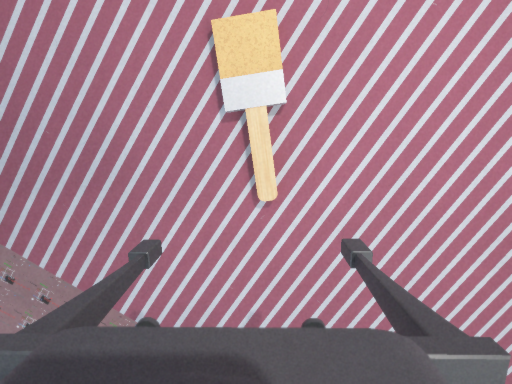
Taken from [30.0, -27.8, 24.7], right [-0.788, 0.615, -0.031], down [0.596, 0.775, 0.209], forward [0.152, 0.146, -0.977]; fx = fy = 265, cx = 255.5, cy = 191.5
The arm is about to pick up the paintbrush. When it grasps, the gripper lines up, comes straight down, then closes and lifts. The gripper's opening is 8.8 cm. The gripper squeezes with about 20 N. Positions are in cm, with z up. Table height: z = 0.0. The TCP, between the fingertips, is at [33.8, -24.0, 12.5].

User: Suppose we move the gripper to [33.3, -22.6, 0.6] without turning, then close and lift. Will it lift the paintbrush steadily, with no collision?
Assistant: No.

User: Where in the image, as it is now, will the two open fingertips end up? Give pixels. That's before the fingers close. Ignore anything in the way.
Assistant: [223, 202] and [318, 201]

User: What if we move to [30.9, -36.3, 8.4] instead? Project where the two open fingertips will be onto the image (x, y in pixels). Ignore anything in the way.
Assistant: [81, 24] and [237, 19]

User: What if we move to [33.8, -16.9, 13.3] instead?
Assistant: [249, 357] and [426, 359]

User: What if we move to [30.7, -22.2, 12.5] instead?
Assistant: [232, 238] and [416, 237]

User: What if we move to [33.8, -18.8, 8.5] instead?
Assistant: [235, 279] and [367, 279]
